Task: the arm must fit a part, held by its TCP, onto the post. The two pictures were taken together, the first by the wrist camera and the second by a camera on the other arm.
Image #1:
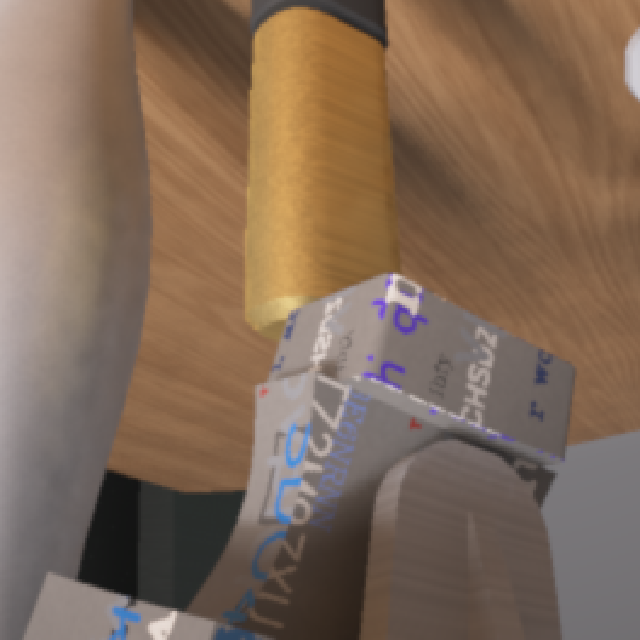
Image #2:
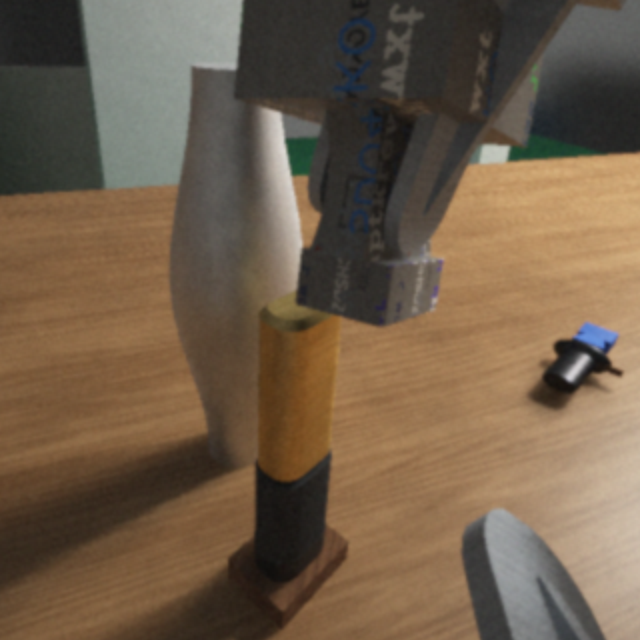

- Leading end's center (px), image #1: [432, 342]
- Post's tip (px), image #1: [327, 337]
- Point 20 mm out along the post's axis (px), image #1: [334, 481]
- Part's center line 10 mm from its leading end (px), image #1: [415, 420]
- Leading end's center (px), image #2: [368, 307]
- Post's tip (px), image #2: [301, 302]
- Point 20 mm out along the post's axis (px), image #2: [305, 225]
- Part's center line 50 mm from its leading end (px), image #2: [401, 68]
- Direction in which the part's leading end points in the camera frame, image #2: [-0.11, 0.98, 0.17]
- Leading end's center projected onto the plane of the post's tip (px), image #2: [365, 332]
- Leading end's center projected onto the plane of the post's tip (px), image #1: [427, 293]
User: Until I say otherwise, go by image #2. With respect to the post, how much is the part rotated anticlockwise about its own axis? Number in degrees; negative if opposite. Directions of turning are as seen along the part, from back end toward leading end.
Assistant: 5
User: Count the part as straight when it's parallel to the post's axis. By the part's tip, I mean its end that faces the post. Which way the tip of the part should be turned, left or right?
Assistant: It should be turned to the right.
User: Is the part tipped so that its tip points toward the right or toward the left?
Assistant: Its tip points toward the left.
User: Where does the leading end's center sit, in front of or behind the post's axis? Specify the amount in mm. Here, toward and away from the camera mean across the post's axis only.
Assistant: In front, 11.3 mm
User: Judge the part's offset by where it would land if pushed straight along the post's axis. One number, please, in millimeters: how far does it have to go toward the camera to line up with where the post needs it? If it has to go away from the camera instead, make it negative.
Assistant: -11.3 mm
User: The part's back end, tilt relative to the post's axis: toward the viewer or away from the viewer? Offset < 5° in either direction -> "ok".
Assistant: Away
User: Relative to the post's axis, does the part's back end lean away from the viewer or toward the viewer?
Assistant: Away
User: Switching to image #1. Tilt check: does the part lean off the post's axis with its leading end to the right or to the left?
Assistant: Right
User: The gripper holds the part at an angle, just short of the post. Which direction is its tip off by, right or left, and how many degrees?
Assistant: Right, 16 degrees
